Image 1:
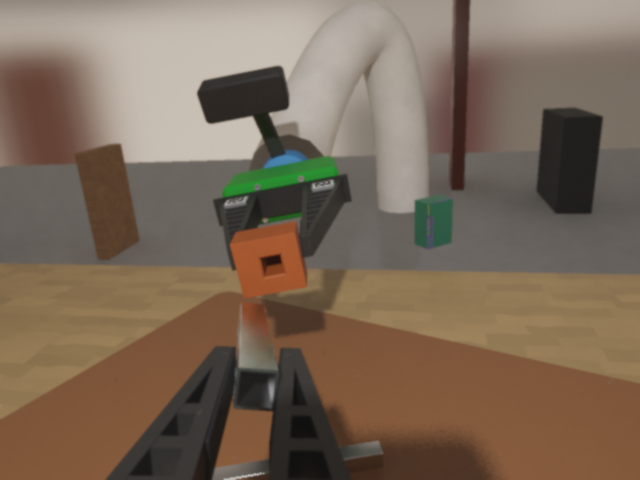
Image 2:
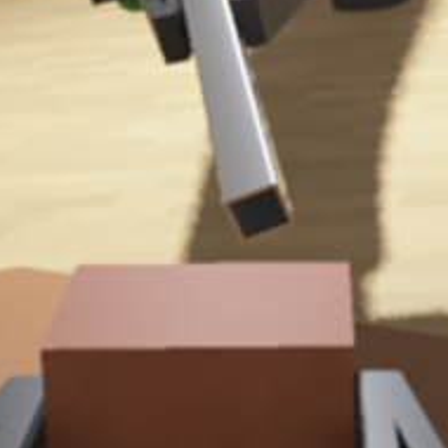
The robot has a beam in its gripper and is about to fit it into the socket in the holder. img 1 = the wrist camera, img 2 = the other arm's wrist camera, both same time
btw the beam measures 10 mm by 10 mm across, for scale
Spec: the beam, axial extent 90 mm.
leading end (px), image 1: x=251, y=315
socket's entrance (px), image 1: x=272, y=266
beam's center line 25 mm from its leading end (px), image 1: x=252, y=328
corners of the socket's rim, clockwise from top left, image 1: x=259, y=258, x=280, y=255, x=284, y=273, x=264, y=277
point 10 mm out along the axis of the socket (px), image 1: x=270, y=273
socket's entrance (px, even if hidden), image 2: x=203, y=374
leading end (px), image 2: x=259, y=213
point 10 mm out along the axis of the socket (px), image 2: x=210, y=336
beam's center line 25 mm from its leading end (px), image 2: x=240, y=135
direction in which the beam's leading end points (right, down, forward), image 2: [0.21, 0.51, -0.84]
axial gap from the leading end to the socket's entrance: 52.9 mm
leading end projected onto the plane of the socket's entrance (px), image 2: x=241, y=373
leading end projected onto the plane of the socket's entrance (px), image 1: x=263, y=268

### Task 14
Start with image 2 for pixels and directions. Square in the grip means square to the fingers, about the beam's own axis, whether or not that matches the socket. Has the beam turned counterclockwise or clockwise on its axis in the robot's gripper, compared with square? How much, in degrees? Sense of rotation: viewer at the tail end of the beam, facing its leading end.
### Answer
5° clockwise

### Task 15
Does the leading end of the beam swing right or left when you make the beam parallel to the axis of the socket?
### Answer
left

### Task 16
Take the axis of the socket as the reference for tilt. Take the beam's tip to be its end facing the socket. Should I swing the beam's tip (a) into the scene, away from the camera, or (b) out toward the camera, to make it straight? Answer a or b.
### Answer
b

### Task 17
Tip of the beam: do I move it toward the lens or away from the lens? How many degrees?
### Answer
Toward the lens, 12°

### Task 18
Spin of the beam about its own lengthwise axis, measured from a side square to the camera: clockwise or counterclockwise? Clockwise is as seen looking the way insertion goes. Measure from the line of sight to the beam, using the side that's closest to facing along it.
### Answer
clockwise

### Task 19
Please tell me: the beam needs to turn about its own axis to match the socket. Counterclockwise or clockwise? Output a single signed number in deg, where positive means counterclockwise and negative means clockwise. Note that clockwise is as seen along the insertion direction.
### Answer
19

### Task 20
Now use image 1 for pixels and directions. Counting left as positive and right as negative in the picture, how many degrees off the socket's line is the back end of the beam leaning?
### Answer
-4°

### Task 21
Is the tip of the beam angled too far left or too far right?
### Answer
Too far left
